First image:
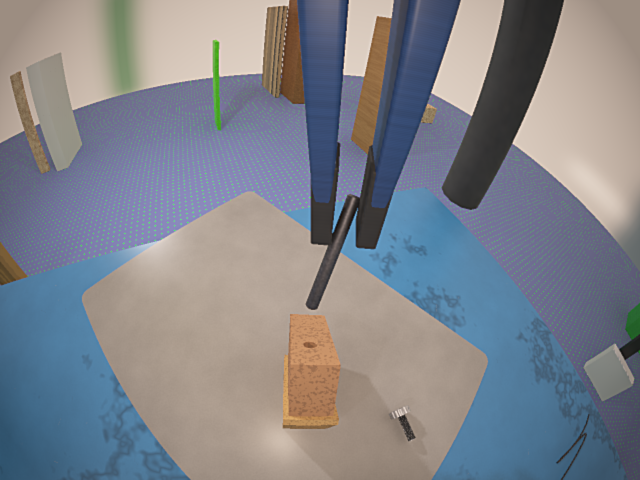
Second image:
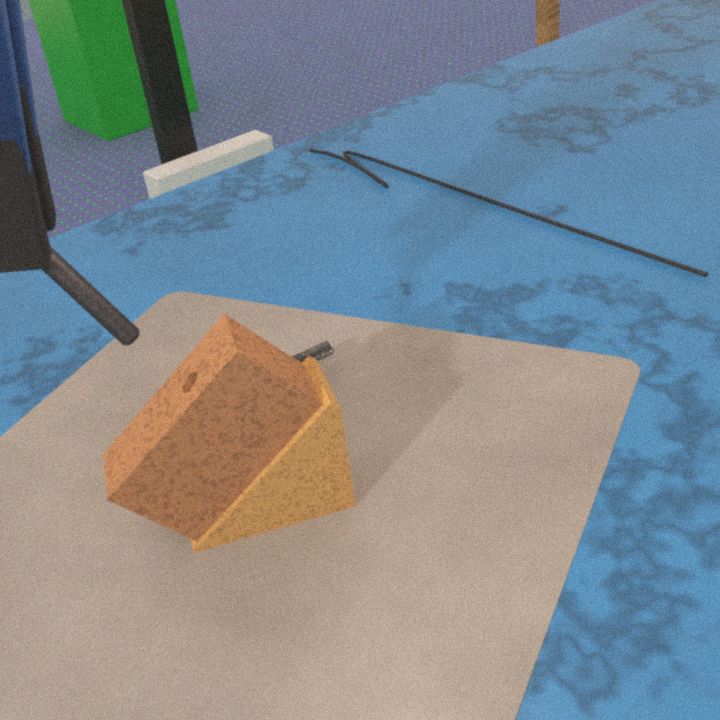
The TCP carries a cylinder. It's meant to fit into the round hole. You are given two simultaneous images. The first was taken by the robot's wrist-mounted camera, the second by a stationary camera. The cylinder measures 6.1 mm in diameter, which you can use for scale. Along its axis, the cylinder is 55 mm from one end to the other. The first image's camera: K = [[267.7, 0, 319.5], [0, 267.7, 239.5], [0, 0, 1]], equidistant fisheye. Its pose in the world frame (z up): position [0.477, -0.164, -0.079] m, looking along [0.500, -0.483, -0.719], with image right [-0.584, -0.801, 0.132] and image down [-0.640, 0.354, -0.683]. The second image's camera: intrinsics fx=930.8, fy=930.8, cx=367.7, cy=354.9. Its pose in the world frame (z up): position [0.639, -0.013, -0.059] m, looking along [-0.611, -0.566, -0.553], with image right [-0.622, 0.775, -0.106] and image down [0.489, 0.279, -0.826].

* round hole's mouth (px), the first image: (310, 344)
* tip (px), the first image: (310, 307)
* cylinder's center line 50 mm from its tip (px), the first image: (350, 206)
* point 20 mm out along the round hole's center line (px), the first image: (313, 308)
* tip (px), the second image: (134, 339)
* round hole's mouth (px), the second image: (189, 382)
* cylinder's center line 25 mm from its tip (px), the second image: (64, 275)
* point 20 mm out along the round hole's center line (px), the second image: (131, 348)
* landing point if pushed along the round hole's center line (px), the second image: (197, 376)
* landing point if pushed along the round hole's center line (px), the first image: (307, 347)
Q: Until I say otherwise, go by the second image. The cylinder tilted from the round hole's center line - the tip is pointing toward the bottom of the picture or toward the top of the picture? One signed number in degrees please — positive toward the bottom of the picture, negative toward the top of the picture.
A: 12.8
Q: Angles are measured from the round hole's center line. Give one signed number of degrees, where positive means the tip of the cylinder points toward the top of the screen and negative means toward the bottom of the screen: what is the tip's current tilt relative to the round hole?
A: -12.8
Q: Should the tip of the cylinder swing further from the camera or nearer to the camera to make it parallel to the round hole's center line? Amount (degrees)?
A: further, 10.7°
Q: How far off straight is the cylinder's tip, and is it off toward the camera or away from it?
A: 10.7°, toward the camera
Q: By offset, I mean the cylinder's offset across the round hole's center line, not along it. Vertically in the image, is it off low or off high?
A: High
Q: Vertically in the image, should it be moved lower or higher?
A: Lower
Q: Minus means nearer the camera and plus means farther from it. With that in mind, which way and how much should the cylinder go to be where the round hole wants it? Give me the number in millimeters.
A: +3 mm
